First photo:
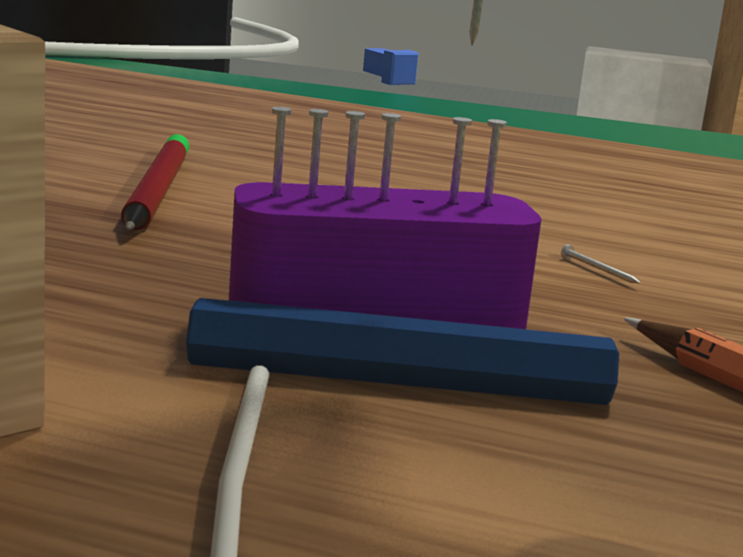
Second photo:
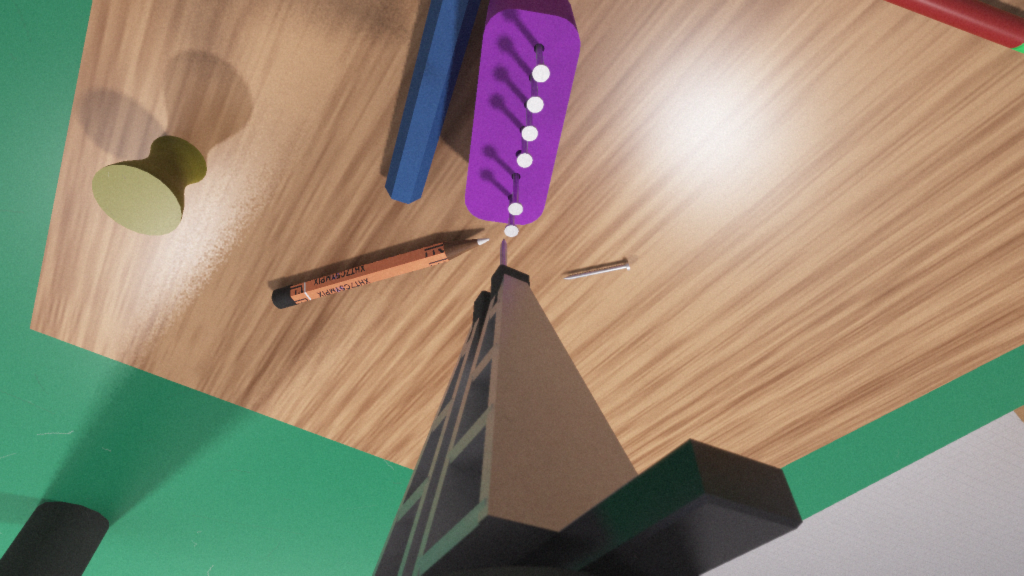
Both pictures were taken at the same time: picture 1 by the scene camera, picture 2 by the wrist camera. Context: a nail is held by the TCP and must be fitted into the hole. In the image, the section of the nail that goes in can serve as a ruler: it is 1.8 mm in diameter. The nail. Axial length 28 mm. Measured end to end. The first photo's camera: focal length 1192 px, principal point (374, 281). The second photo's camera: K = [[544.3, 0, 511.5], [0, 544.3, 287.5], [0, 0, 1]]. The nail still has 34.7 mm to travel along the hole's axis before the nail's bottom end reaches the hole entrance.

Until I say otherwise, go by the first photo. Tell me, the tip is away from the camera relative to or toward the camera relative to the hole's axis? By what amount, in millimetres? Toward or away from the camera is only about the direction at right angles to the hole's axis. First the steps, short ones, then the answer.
The first photo: tip at (471, 45), hole at (418, 201)
The second photo: tip at (503, 238), hole at (520, 154)
Let g be the gap along the axis, d the offset away from the first photo's camera, and s the offset to the right in the first photo
s ≈ 7.7 mm
In the first photo it looks 33.2 mm out along the axis: 0.97 g + 0.25 d = 33.2
In the second photo it looks -4.2 mm across the axis (right is positive): 0.92 d - 0.39 s = -4.2
Solving: g = 34.6 mm, d = -1.3 mm
Final answer: 1.3 mm toward
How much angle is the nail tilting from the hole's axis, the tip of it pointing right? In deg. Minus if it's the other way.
-2
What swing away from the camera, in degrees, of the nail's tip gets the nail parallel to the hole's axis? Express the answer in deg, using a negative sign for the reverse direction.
1
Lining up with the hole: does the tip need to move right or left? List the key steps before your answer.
Tip at (471, 45), hole at (418, 201)
Gap along the axis ≈ 34.7 mm
Pushed straight in, it lands at (453, 206)
Its miss has a component of 35.4 px right
Scale that way ≈ 4.61 px/mm
Offset = 35.4 / 4.61 = 7.7 mm
Final answer: Left
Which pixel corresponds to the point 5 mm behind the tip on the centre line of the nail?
(475, 21)
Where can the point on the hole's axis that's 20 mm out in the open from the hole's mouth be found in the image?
(427, 110)
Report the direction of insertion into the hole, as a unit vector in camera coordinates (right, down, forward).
[-0.09, 0.94, 0.32]
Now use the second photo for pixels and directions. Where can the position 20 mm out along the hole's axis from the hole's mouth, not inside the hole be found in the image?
(520, 188)
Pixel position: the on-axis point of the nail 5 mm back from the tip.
(503, 250)
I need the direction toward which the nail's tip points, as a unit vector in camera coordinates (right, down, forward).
[0.00, -0.68, 0.73]
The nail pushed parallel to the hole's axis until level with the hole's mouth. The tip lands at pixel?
(506, 173)
